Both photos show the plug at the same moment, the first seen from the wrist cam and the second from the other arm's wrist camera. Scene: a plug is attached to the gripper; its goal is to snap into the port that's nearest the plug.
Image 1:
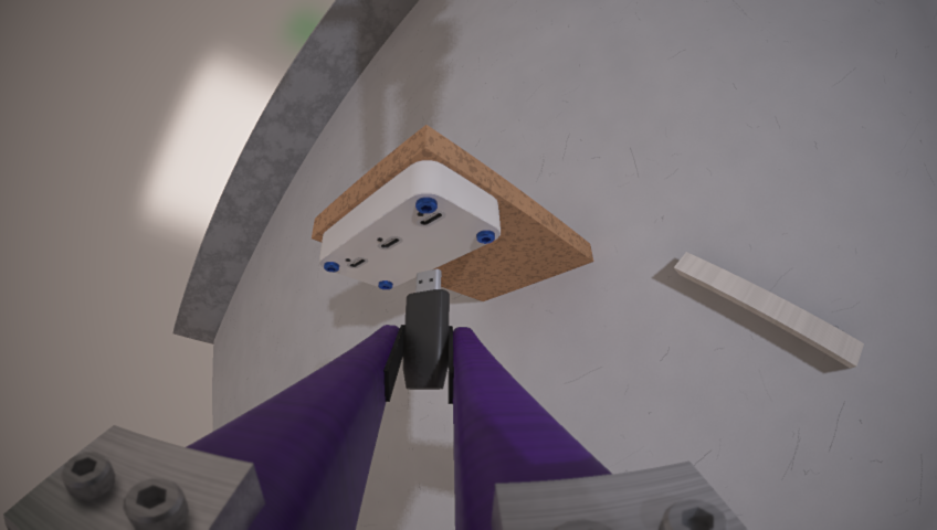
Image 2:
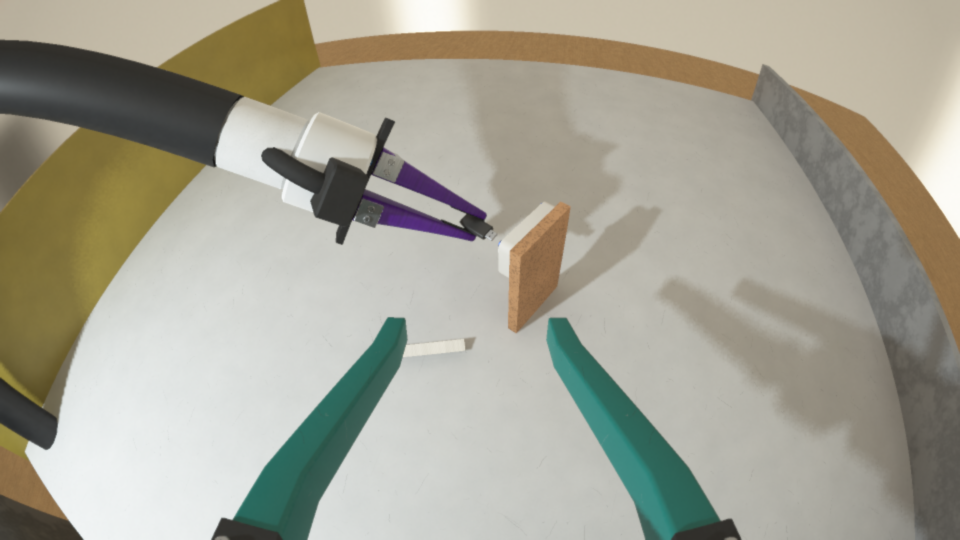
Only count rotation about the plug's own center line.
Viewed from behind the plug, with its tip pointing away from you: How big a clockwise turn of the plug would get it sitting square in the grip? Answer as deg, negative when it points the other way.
+29
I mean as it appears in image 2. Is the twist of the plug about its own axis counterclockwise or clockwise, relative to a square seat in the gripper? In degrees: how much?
clockwise, 29 degrees
